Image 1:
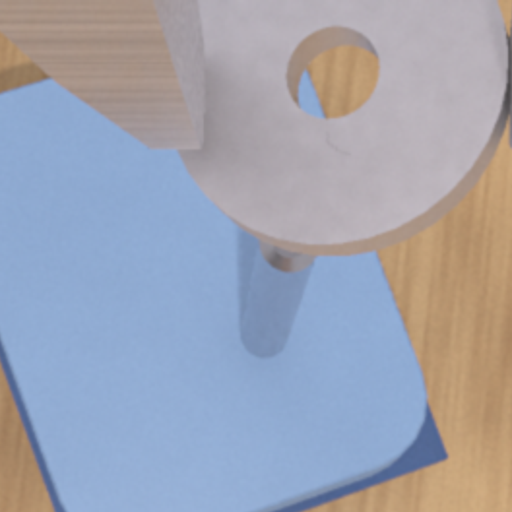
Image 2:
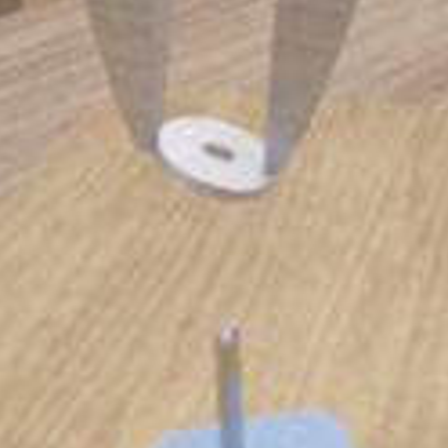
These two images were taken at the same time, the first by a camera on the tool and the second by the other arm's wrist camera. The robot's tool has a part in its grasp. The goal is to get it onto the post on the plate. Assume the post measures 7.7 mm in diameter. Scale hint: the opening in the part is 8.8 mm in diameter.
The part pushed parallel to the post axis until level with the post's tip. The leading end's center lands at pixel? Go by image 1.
(298, 241)
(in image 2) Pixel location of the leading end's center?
(214, 165)
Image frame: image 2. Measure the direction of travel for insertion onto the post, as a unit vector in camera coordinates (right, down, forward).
[0.04, 0.86, 0.50]
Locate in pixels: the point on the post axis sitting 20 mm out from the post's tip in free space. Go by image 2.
(223, 266)
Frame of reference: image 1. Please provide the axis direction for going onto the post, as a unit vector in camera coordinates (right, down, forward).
[-0.13, 0.10, 0.99]
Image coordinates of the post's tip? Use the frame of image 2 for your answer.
(226, 327)
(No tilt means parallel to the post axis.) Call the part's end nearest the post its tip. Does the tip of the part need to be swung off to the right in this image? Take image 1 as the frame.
No.
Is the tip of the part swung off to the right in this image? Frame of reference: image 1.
Yes.
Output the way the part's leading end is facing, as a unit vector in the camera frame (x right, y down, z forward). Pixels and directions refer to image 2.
[-0.29, 0.79, 0.54]
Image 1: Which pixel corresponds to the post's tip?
(290, 239)
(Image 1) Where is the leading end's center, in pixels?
(343, 90)
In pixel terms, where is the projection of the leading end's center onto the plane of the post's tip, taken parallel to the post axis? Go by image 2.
(222, 327)
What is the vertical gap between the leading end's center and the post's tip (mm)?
50.0 mm
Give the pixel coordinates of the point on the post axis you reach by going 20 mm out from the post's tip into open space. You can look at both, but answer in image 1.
(304, 189)
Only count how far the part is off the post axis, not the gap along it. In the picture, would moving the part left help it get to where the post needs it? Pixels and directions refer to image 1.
Yes
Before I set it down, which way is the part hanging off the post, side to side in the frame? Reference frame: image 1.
Right
